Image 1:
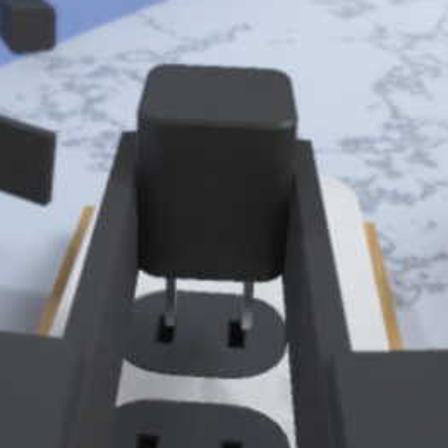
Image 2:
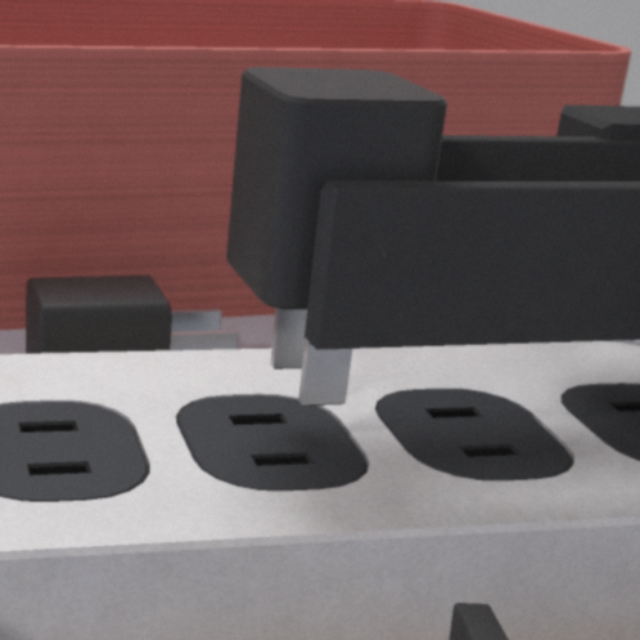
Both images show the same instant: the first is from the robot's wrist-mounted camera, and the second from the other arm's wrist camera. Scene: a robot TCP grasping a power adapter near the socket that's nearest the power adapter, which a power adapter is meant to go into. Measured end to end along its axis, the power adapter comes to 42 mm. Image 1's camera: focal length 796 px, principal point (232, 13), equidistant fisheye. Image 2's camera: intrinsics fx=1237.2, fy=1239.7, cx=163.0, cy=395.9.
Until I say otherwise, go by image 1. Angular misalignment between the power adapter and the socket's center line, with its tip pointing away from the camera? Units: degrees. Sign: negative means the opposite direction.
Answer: 0
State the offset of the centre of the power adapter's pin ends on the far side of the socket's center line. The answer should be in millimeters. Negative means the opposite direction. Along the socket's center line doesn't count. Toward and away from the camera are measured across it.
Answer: -5.1
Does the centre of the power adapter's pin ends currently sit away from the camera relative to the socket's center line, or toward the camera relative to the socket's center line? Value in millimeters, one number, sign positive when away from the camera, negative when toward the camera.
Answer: -5.1
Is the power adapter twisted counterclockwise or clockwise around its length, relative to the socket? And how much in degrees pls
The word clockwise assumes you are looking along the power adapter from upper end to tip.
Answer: 2 degrees counterclockwise
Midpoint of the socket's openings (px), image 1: (201, 331)
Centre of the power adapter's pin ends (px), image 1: (208, 317)
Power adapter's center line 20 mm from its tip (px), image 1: (212, 218)
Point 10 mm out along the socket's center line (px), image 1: (202, 287)
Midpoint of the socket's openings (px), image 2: (269, 438)
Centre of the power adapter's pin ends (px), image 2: (306, 385)
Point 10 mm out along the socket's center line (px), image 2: (276, 373)
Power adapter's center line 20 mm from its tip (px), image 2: (322, 248)
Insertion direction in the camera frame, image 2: [-0.06, 0.91, 0.41]
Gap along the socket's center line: 7.4 mm
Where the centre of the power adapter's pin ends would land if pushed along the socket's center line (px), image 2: (301, 433)
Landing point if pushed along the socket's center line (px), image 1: (207, 349)
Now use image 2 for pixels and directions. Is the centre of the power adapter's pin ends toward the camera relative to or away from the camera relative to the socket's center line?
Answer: Away
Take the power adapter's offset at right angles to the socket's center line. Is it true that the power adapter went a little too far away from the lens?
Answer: Yes
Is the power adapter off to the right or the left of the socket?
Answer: It's off to the right.
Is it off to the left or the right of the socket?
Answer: right
